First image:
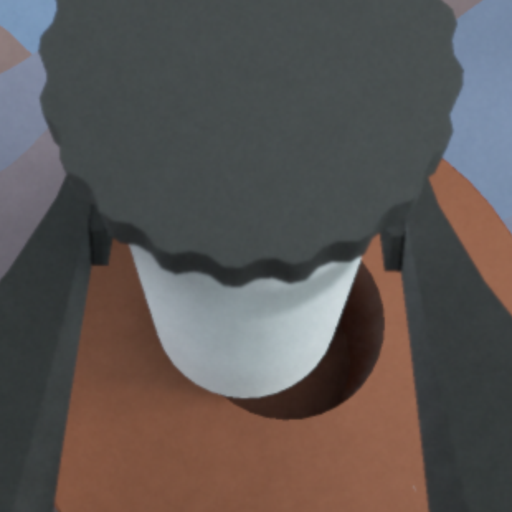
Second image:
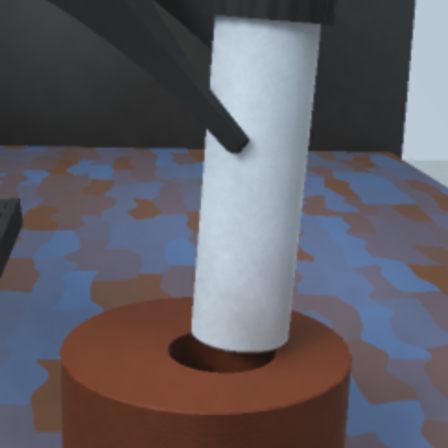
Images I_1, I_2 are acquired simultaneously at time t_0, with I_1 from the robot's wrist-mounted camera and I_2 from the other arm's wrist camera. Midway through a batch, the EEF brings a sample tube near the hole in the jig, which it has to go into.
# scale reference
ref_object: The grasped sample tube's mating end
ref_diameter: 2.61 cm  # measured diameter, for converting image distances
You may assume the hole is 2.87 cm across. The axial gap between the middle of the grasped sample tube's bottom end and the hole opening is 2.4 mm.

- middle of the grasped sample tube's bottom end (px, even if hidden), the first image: (245, 307)
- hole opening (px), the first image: (286, 319)
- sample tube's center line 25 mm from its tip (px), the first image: (246, 264)
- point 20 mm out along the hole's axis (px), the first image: (298, 292)
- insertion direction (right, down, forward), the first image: [-0.04, 0.29, 0.96]
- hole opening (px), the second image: (221, 350)
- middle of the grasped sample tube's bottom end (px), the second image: (239, 336)
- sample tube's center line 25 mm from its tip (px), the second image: (247, 246)
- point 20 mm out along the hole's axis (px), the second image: (224, 278)
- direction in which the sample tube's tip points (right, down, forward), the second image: [-0.08, 0.97, 0.24]
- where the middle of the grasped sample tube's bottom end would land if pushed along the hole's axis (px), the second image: (239, 344)
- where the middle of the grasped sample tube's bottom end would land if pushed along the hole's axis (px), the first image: (244, 310)

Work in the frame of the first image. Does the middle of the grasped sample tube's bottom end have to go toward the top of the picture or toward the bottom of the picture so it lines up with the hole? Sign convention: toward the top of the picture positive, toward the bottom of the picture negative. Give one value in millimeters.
-1

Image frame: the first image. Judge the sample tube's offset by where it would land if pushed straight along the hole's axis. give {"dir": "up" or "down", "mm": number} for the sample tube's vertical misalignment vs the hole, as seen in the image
{"dir": "up", "mm": 1}

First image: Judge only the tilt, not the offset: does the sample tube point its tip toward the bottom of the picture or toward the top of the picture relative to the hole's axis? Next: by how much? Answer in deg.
down, 1 deg

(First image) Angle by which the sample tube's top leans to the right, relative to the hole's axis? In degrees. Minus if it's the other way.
-3

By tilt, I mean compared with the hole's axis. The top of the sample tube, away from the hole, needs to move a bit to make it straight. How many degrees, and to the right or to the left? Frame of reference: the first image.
3° to the right

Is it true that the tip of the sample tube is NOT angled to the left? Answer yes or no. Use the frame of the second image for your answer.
no

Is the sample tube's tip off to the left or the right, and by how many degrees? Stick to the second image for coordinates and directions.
The left, 3°
